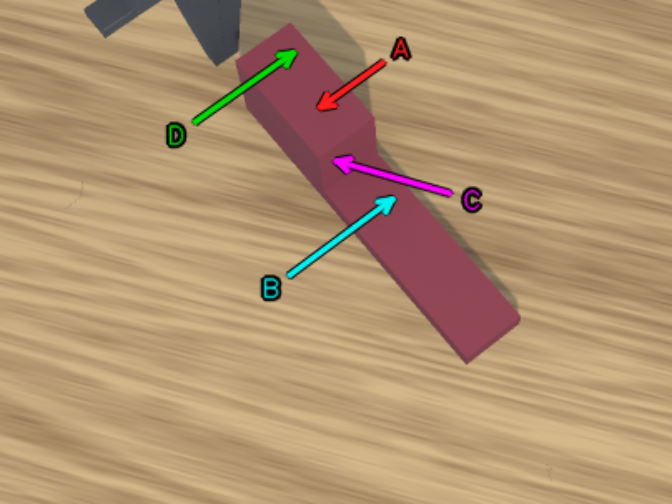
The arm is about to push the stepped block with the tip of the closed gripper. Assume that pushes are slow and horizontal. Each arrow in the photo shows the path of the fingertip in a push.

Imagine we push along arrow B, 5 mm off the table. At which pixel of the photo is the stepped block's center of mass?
[337, 150]

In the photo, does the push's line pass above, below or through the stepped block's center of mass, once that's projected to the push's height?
Below it

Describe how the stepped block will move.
It slides, and turns counterclockwise by about 25° (seen from above).
